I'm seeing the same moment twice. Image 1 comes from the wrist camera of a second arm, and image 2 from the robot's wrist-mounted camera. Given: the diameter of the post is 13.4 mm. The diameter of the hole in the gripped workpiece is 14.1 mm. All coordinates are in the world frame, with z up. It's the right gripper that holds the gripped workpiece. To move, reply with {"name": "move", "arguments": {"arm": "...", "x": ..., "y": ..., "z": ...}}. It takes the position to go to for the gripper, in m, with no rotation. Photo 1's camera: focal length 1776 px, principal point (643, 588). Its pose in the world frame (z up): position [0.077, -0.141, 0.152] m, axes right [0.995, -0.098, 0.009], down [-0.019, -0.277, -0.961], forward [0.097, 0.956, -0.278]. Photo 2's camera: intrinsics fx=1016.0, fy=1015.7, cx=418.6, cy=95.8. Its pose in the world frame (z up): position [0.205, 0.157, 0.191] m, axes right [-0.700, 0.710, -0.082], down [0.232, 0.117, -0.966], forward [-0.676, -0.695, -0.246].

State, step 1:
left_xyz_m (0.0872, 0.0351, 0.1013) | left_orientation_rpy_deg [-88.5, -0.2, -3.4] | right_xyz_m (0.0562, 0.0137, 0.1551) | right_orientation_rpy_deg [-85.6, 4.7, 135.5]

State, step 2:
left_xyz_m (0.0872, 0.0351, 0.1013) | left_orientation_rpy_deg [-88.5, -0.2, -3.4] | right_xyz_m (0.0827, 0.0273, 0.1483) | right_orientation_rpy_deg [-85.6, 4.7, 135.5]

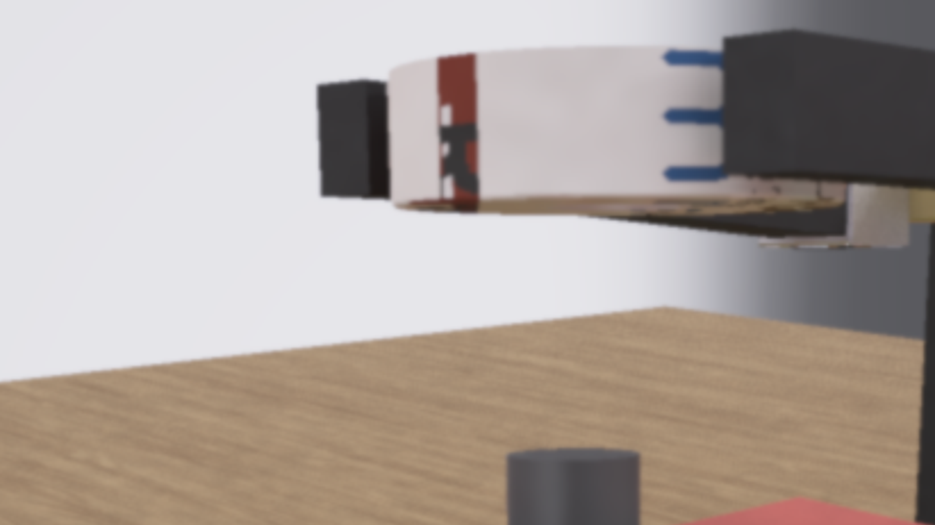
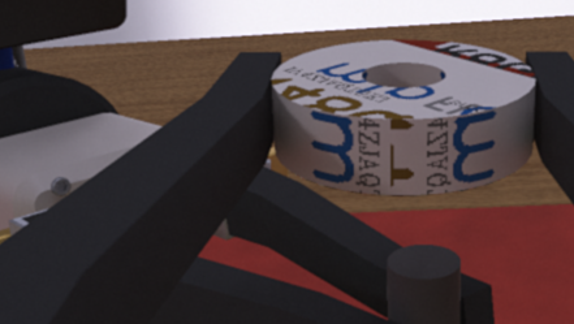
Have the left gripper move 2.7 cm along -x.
{"name": "move", "arguments": {"arm": "left", "x": 0.0602, "y": 0.0351, "z": 0.1013}}
